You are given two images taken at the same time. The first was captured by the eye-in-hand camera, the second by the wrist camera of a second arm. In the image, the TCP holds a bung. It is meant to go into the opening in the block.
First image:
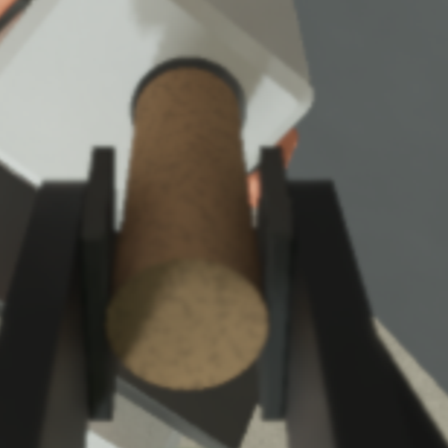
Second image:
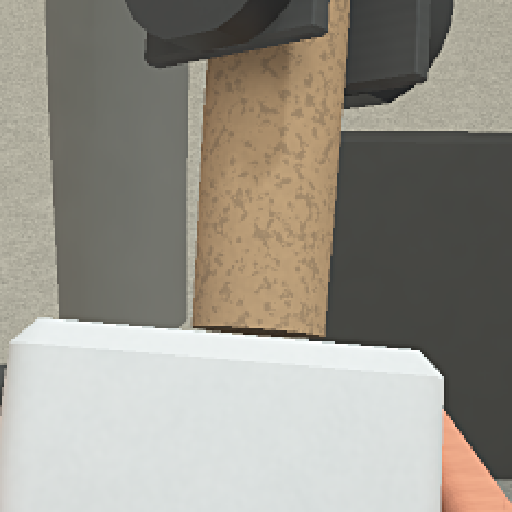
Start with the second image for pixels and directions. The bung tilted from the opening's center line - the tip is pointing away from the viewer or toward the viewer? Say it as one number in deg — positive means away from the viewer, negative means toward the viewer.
0.3
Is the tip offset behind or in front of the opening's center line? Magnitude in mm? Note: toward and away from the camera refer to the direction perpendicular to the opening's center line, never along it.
0 mm
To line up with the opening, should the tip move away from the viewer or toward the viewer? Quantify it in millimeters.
0 mm
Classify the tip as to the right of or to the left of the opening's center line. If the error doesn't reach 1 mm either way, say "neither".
neither
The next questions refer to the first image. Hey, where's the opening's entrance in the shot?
(188, 111)
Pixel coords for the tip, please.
(187, 116)
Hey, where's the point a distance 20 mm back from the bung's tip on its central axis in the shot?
(187, 202)
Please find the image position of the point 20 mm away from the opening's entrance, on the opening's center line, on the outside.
(188, 194)
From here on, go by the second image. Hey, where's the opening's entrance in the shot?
(257, 347)
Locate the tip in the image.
(257, 332)
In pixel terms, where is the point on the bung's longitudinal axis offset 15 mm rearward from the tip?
(268, 170)
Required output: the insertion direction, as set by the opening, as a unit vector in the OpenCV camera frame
[-0.08, 0.97, -0.23]
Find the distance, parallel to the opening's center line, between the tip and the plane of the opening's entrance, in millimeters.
1 mm
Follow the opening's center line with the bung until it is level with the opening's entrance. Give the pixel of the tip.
(256, 347)
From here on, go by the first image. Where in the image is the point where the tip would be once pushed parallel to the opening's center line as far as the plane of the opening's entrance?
(187, 111)
